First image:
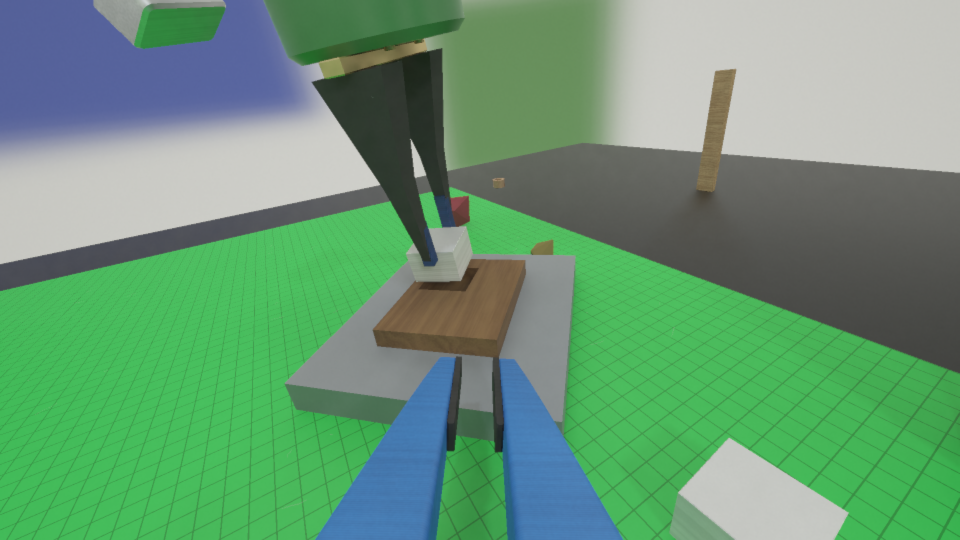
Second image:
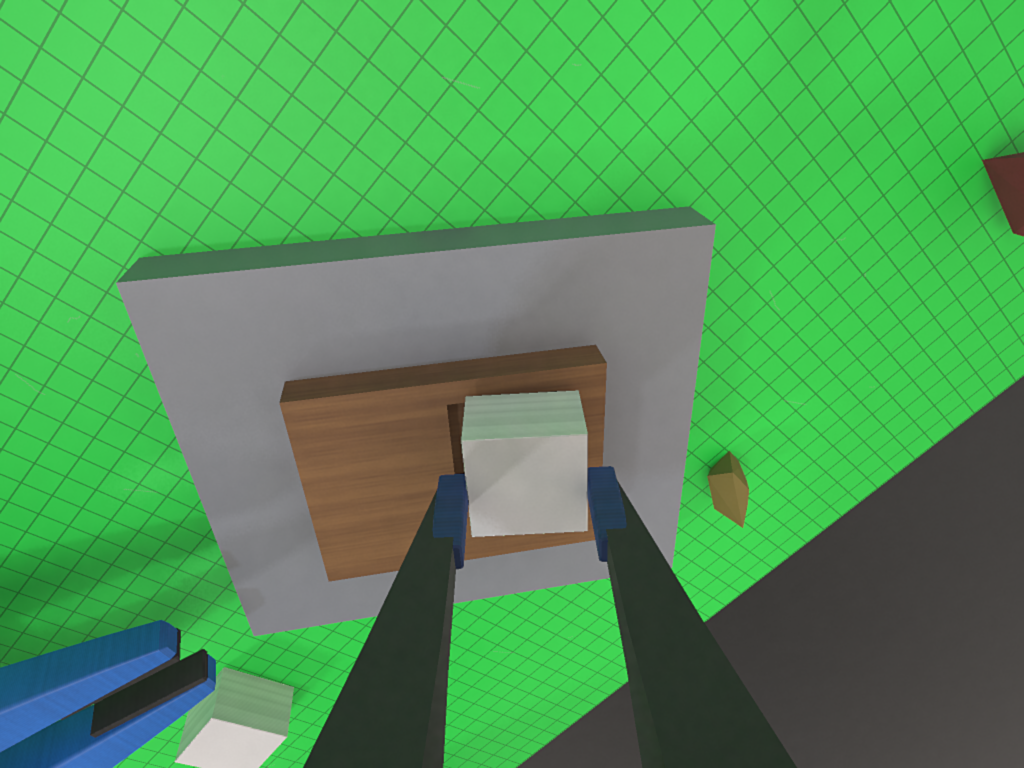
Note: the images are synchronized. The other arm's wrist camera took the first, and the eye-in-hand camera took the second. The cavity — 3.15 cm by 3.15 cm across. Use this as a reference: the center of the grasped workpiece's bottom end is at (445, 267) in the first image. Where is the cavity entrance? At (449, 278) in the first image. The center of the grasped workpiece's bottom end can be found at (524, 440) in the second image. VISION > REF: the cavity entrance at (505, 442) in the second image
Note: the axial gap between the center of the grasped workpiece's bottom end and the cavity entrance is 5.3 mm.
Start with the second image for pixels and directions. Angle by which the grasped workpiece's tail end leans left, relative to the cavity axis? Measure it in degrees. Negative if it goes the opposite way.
8
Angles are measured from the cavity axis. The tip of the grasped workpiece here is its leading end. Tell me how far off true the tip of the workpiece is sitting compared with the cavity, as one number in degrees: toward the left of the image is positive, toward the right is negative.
-8°
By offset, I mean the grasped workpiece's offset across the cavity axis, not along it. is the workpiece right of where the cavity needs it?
yes
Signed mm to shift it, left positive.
6 mm
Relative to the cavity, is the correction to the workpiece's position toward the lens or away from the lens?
Away from the lens
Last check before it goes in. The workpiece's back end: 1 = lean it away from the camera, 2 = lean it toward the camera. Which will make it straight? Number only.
1
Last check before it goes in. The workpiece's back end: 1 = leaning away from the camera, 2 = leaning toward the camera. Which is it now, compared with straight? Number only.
2
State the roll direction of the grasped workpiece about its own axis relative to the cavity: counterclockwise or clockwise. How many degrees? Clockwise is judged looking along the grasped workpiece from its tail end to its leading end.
0°
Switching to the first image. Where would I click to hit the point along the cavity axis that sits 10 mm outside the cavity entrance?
(447, 264)
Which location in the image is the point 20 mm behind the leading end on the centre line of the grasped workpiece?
(437, 242)
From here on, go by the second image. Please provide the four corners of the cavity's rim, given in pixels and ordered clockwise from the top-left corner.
(446, 404), (557, 390), (558, 477), (456, 491)
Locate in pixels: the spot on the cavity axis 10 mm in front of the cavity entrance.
(510, 463)
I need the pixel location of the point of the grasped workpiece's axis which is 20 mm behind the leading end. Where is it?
(526, 483)
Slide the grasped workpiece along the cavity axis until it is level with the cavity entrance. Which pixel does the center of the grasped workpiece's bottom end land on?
(521, 429)
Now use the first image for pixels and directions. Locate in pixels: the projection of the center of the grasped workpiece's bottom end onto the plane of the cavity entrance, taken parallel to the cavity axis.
(446, 274)
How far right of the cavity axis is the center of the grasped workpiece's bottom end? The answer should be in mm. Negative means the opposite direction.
-2
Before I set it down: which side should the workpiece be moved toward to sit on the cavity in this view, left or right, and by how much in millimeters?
Right, 2 millimeters
